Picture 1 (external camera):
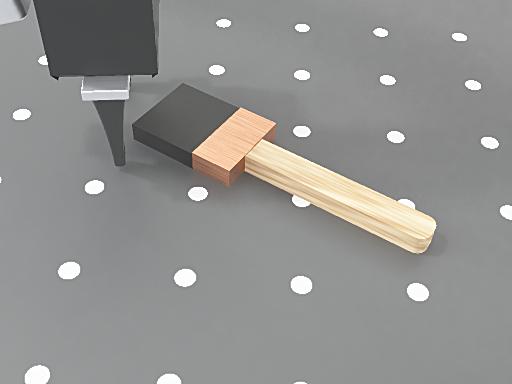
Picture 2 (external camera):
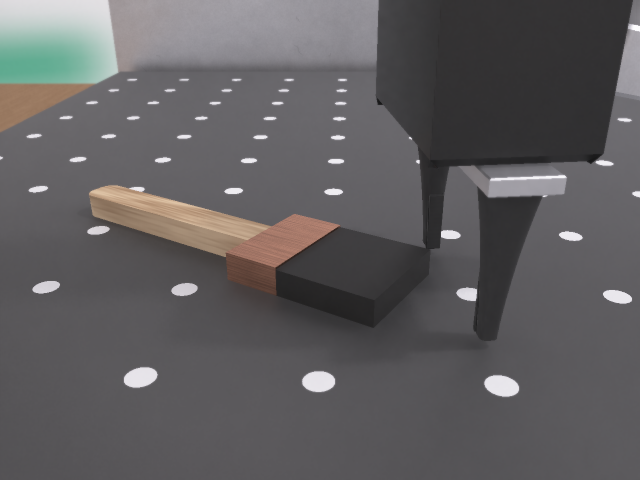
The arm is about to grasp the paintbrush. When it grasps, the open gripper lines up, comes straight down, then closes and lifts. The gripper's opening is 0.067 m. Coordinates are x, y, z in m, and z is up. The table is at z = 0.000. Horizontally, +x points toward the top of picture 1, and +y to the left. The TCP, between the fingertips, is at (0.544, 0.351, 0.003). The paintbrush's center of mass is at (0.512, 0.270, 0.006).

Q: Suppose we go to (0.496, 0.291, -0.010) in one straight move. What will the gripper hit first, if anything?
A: The table
